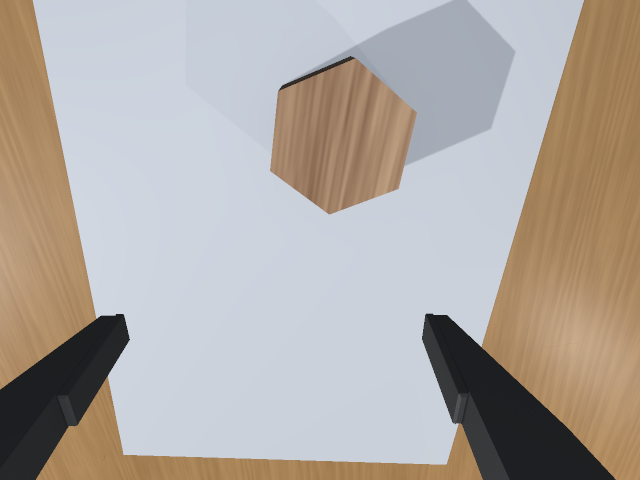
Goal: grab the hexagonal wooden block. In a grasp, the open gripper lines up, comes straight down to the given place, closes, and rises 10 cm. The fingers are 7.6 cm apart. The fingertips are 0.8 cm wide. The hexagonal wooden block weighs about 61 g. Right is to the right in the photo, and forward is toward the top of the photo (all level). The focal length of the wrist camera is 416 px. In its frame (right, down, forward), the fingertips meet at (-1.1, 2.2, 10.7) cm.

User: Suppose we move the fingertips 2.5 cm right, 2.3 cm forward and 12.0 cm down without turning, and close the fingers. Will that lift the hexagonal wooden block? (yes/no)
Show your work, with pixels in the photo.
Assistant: Open fingertips: (267, 137) and (420, 138)
Their height above the table: 1.8 cm
Way in: clear.
The fingers overlap it by 1.0 cm from their tips.
Width at the pads: 6.5 cm
Once gripped, the pads press on it about 5° from head-on.
Weight: about 61 g
Center of mass: (339, 136), 0.1 cm horizontally from the middle of where it's gripped
The pads can hold that.
Answer: yes

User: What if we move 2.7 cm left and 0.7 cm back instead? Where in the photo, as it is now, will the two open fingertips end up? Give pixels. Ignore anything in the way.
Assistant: (30, 348) and (320, 347)

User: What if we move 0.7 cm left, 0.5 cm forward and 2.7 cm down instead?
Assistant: (136, 259) and (382, 260)

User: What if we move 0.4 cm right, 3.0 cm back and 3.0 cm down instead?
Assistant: (188, 343) and (404, 342)

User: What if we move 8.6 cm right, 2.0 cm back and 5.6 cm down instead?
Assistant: (409, 277) and (595, 277)

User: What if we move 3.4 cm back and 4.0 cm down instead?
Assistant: (187, 334) and (388, 334)

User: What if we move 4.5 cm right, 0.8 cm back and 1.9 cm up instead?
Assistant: (303, 403) and (636, 402)

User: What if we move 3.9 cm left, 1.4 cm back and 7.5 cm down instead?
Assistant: (113, 245) and (289, 245)
